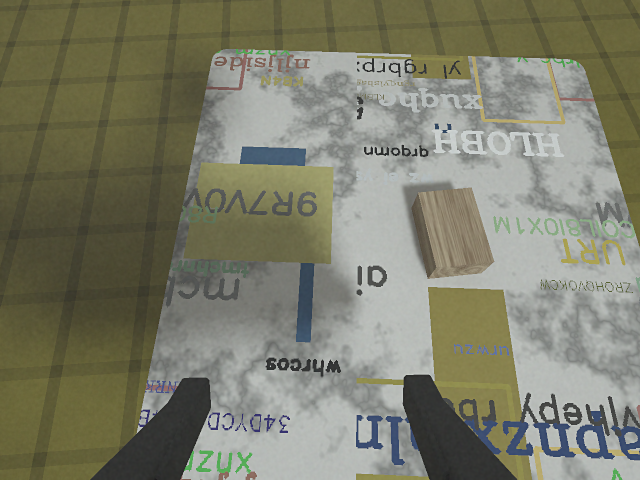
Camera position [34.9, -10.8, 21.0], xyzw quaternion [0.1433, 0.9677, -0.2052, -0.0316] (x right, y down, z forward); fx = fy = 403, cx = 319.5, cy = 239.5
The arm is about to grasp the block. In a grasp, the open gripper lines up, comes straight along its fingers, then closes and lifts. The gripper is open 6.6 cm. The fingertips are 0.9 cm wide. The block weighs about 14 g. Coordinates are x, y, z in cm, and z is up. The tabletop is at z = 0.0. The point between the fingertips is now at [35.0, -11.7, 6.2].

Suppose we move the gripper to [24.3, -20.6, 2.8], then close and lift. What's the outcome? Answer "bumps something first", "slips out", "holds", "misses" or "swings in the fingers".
misses
